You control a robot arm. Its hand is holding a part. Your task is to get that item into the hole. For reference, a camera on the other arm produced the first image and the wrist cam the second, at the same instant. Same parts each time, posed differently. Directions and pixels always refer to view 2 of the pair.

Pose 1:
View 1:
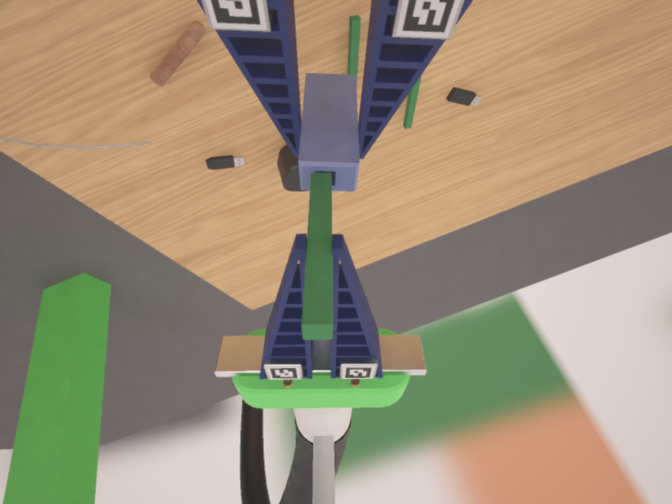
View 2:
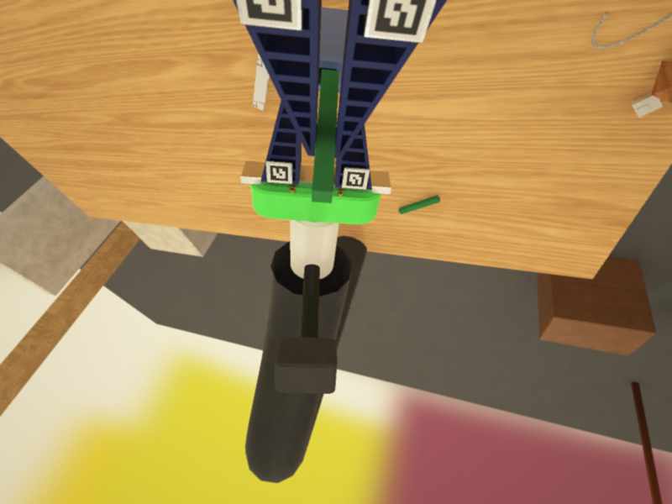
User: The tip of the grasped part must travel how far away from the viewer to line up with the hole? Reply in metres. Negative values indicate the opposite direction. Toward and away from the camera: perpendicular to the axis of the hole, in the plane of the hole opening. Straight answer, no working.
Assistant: 0.0004

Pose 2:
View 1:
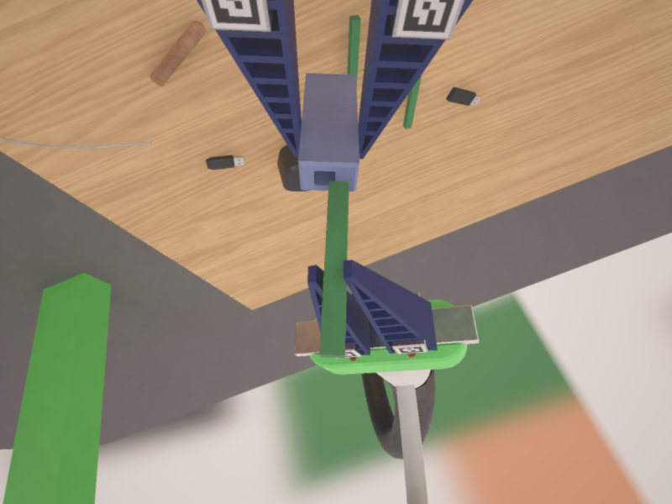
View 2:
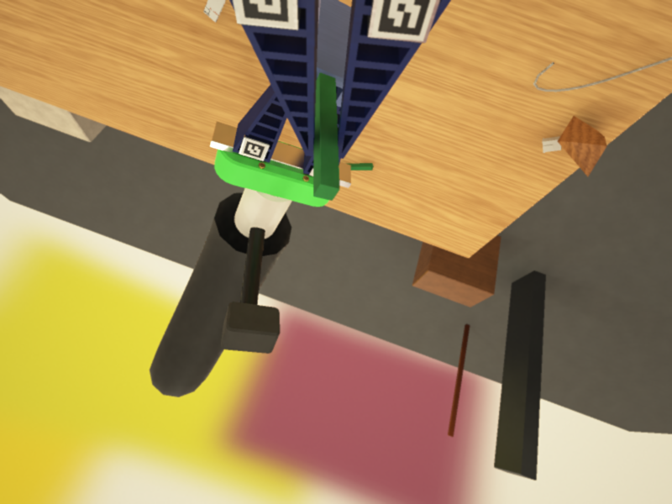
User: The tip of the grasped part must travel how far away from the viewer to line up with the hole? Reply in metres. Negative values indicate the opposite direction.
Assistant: 0.0065
